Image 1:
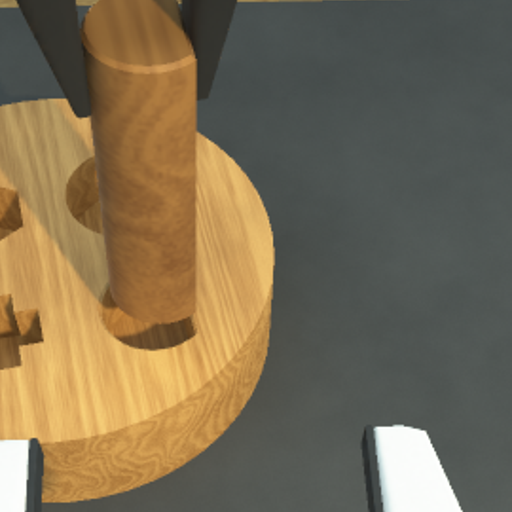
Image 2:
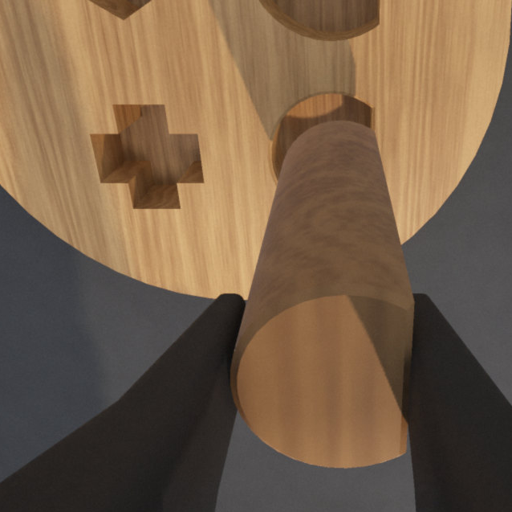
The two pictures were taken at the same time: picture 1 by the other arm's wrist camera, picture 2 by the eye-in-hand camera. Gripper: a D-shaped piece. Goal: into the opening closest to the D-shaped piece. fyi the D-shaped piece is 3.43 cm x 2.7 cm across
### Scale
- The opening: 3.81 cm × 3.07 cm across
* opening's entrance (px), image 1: (154, 304)
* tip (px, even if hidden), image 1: (160, 286)
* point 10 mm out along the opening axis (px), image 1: (152, 286)
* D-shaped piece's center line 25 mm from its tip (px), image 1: (157, 234)
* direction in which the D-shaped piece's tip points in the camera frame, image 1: [-0.03, 0.49, 0.87]
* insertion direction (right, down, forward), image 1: [0.00, 0.47, 0.88]
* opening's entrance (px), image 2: (333, 159)
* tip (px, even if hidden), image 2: (340, 179)
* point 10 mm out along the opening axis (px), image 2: (332, 169)
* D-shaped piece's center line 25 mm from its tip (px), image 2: (341, 210)
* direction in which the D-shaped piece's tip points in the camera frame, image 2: [-0.03, -0.50, 0.87]
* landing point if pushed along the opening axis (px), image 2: (341, 166)
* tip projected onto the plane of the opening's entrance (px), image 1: (162, 309)
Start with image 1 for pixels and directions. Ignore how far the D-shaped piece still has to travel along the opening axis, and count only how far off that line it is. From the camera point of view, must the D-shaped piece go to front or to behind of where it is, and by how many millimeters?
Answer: To behind, 2.2 mm
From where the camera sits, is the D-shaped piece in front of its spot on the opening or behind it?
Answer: in front
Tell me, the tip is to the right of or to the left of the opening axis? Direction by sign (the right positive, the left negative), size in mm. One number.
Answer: 2.7
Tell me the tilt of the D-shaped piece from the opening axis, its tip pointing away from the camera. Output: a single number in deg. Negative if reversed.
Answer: -1
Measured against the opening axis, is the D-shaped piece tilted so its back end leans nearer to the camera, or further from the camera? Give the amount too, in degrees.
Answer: 1° further
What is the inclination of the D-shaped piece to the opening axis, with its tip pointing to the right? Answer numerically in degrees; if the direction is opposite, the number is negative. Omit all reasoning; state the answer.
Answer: -2
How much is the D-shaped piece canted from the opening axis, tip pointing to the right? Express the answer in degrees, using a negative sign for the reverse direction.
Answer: -2
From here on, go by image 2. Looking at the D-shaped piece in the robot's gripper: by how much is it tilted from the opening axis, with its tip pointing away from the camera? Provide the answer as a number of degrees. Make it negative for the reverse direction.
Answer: 1
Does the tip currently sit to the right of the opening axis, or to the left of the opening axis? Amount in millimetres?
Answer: 2.7 mm right
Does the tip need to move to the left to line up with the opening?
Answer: yes
